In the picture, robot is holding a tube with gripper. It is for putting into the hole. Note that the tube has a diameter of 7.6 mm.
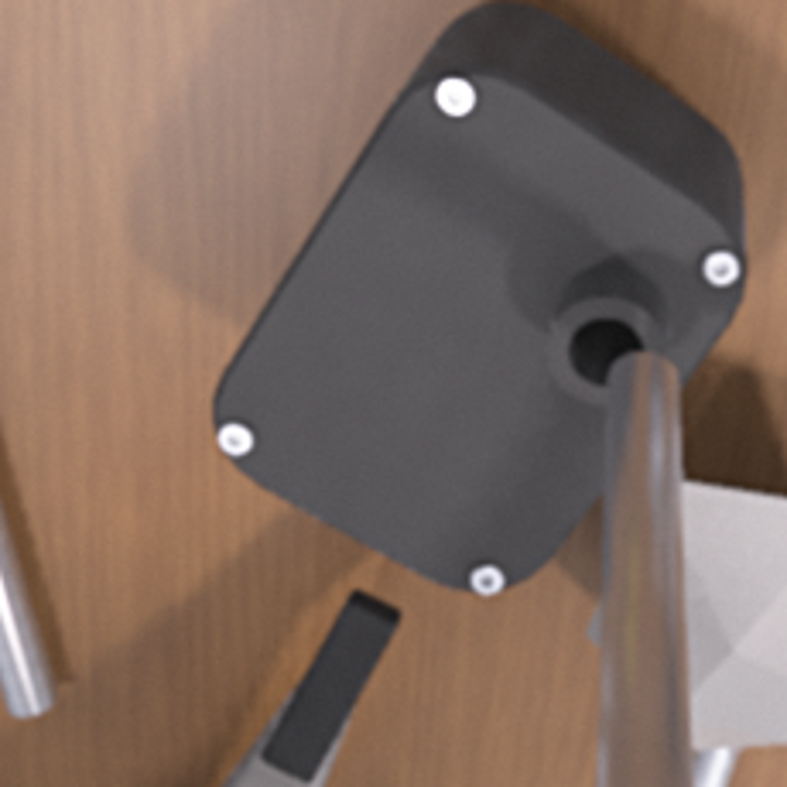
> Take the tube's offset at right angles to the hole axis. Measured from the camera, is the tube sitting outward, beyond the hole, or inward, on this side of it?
Inward

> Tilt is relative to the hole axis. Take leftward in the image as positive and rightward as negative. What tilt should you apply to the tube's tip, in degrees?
-4°

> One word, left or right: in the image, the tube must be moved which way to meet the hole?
left

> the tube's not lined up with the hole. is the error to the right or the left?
to the right

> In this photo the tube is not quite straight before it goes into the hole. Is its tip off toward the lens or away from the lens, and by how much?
Toward the lens, 7°

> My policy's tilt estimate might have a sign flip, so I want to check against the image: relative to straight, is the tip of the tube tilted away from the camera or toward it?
The tip is tilted toward the camera.

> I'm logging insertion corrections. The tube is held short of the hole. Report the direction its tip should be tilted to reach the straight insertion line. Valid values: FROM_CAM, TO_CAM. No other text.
FROM_CAM
